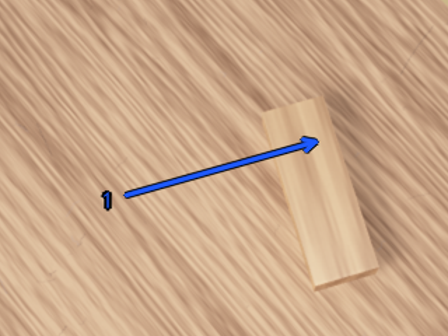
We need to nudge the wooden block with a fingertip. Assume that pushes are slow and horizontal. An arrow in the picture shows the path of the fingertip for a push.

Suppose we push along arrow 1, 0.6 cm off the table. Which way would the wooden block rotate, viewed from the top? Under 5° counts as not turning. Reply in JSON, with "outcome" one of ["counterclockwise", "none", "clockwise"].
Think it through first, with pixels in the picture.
The push goes from (126, 195) to (315, 141).
In the picture, it goes mostly right.
The center of mass is at (318, 192).
The push's line passes above the center of mass.
Pushing right, above the center of mass, turns it clockwise.
Answer: {"outcome": "clockwise"}
